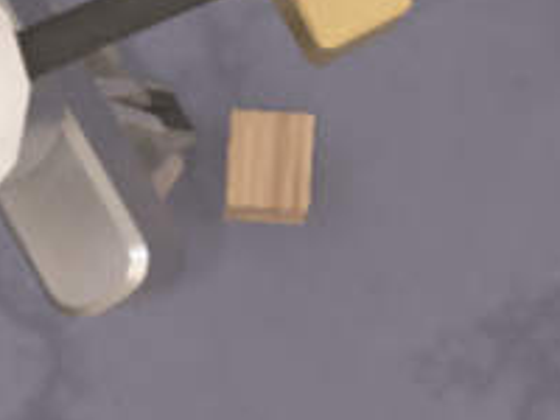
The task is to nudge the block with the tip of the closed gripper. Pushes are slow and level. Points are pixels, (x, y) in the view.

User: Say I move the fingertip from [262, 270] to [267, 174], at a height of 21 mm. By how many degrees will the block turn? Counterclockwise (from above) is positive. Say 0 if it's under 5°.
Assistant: 0
